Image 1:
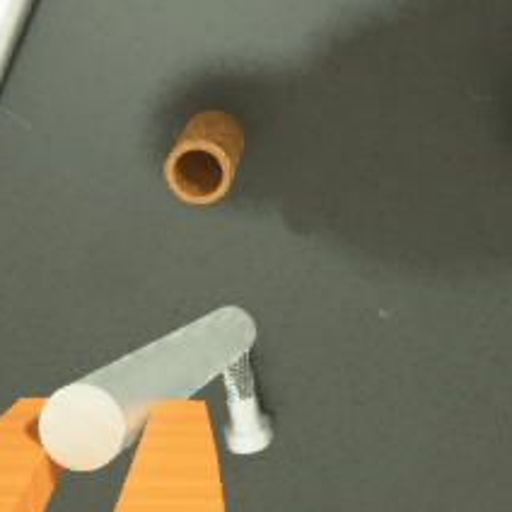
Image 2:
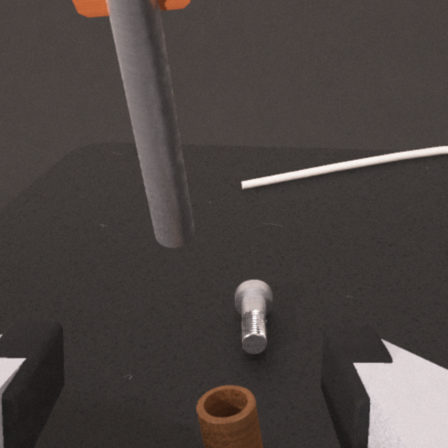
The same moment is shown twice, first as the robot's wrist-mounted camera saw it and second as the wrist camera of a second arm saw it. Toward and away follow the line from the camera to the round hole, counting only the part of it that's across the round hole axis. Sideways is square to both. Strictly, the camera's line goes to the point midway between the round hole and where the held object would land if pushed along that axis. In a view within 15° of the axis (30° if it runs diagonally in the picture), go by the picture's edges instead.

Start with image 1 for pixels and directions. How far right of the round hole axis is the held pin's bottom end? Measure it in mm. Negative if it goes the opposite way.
16.3
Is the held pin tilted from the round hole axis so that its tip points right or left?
Right
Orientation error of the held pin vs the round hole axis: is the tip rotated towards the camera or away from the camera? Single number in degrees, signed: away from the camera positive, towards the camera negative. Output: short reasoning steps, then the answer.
Tip at x=230, y=331
50 mm back along its center line: x=148, y=384
If it were straight, that would be at x=190, y=495
The difference has a component of 82.1 px towards the camera
At about 6.31 px/mm, that's 82.1 / 6.31 = 13.0 mm
Its rear end leans asin(13.0 / 50) = 15° that way, so its tip points away from the camera
Answer: 15
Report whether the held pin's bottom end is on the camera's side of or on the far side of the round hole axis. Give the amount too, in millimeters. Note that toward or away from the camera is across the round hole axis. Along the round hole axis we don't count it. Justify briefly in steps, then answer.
Image 1: tip at x=230, y=331, round hole at x=198, y=173
Image 2: tip at x=174, y=232, round hole at x=225, y=402
Let g be the gap along the axis, d the offset away from image 1's camera, and s the offset to the right in image 1
s ≈ 16.3 mm
In image 1 it looks 24.2 mm out along the axis: 0.33 g + 0.94 d - 0.11 s = 24.2
In image 2 it looks 42.2 mm out along the axis: 0.78 g + 0.51 d + 0.36 s = 42.2
Solving: g = 37.0 mm, d = 14.7 mm
Answer: 14.7 mm to the far side
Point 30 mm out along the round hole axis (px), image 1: x=175, y=220
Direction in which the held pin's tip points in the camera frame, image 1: [0.06, -0.04, 1.00]
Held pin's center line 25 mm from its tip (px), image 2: x=160, y=156
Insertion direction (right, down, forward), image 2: [0.14, 0.83, 0.53]
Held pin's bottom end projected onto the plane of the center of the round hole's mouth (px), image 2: x=199, y=355
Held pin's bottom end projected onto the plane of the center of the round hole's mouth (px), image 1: x=248, y=257
